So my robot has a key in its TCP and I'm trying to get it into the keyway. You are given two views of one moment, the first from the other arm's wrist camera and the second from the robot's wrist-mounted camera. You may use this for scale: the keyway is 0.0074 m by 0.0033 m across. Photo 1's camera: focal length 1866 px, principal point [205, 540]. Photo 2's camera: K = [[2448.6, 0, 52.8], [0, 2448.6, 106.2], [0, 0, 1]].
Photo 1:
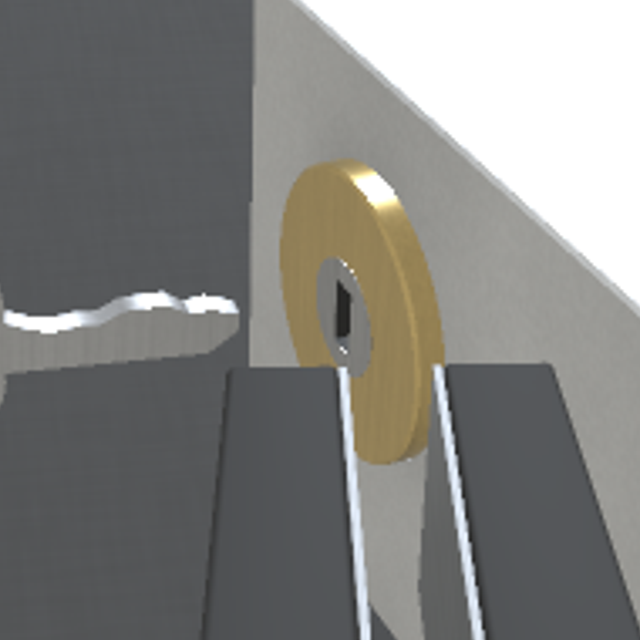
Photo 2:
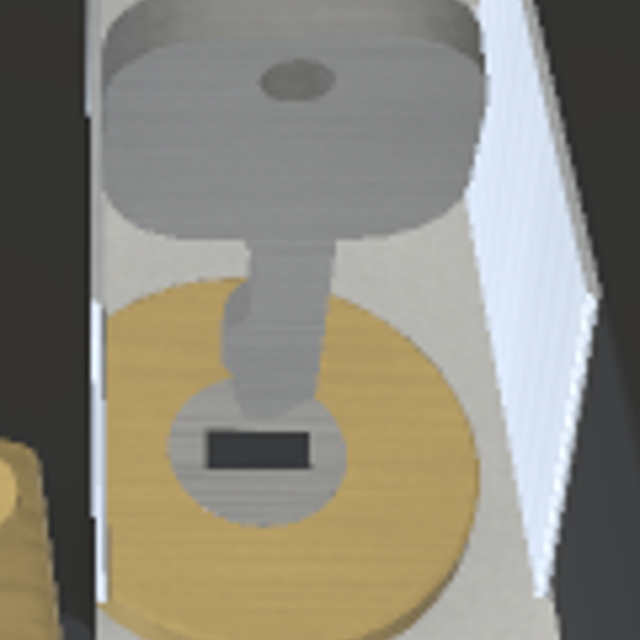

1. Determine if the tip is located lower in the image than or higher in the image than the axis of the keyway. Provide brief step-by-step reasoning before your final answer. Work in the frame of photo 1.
Tip at [235, 315], keyway at [343, 317]
Gap along the axis ≈ 10.7 mm
Pushed straight in, it lands at [329, 293]
Its miss has a component of 27.3 px up in the image
Scale that way ≈ 9.7 px/mm
Offset = 27.3 / 9.7 = 2.8 mm
Answer: Higher
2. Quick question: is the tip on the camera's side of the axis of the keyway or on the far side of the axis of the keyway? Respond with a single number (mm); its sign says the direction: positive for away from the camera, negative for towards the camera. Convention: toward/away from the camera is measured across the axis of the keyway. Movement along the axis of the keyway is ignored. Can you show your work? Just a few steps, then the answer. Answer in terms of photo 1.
Photo 1: tip at [235, 315], keyway at [343, 317]
Photo 2: tip at [260, 400], keyway at [257, 450]
Let g be the gap along the axis, d the offset away from photo 1's camera, and s the offset downward in photo 1
s ≈ -2.8 mm
In photo 1 it looks 10.7 mm out along the axis: 0.92 g + 0.39 d = 10.7
In photo 2 it looks 3.3 mm out along the axis: 0.57 g - 0.55 d + 0.61 s = 3.3
Solving: g = 10.8 mm, d = 2.0 mm
Answer: 2.0
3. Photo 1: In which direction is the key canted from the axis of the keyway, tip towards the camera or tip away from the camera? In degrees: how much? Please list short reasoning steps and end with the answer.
If it were straight, the key would be seen about 70° from end-on
It's seen about 75° from end-on
Its tail end leans 75 - 70 = 5° away from the camera, so its tip points towards the camera
Answer: Towards, 5°
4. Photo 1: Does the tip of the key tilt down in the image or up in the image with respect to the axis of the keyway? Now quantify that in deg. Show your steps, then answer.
Tip at [235, 315]
20 mm back along its center line: [42, 334]
If it were straight, that would be at [51, 360]
The difference has a component of 27.5 px up in the image
At about 10.11 px/mm, that's 27.5 / 10.11 = 2.7 mm
Its tail end leans asin(2.7 / 20) = 8° that way, so its tip points down in the image
Answer: Down, 8°
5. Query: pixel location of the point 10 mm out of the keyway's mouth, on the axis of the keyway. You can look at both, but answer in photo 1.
[254, 339]
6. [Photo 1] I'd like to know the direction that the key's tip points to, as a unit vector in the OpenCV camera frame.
[0.96, -0.12, 0.23]
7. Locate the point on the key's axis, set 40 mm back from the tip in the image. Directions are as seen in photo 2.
[294, 59]
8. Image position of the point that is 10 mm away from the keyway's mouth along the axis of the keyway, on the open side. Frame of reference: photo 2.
[272, 366]
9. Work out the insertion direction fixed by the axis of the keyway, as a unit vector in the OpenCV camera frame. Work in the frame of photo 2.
[-0.04, 0.67, 0.74]
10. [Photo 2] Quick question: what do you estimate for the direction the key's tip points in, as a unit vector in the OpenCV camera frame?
[0.02, 0.56, 0.83]
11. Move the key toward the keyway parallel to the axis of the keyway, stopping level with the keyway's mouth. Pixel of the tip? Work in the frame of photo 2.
[245, 489]
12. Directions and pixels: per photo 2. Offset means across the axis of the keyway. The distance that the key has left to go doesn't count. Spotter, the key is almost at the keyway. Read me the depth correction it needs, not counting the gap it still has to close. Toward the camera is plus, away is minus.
-3.5 mm
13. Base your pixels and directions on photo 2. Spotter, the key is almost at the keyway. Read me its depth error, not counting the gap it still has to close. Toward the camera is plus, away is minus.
+3.5 mm
